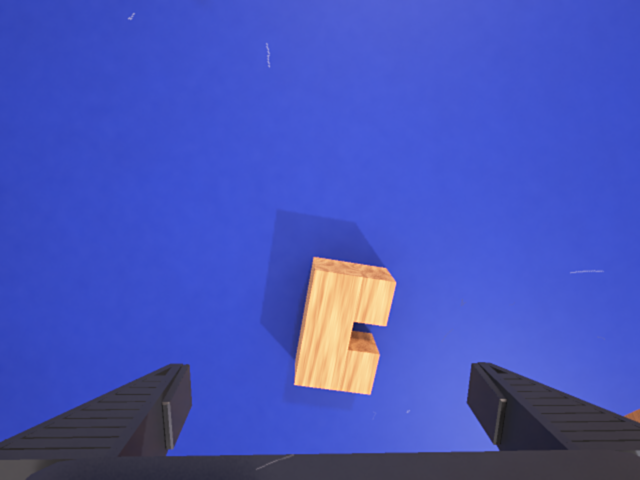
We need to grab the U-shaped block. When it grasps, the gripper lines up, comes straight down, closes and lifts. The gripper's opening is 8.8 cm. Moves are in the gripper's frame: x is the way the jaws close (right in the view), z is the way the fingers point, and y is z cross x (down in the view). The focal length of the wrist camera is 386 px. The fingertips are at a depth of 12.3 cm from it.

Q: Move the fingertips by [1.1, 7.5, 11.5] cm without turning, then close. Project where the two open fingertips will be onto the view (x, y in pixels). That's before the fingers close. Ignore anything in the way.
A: [264, 382] and [399, 381]

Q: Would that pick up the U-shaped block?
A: No.
